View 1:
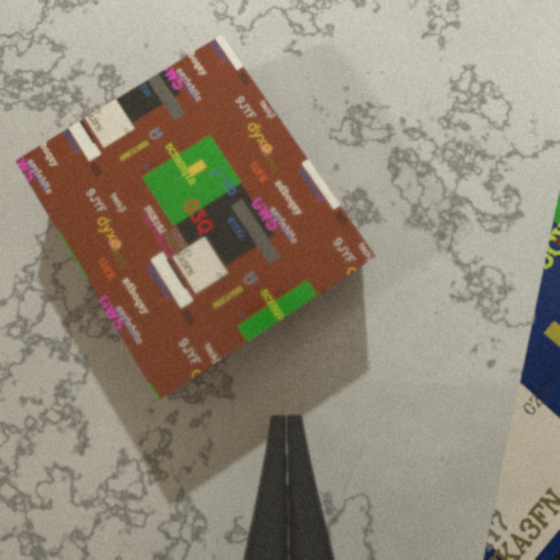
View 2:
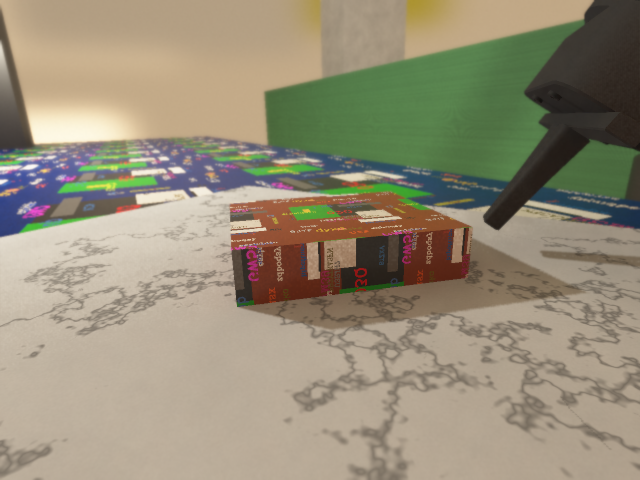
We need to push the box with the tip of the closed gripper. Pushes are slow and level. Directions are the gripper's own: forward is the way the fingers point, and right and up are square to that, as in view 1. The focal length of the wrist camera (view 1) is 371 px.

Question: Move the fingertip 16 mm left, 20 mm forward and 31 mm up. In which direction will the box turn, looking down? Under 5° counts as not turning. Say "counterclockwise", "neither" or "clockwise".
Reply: neither
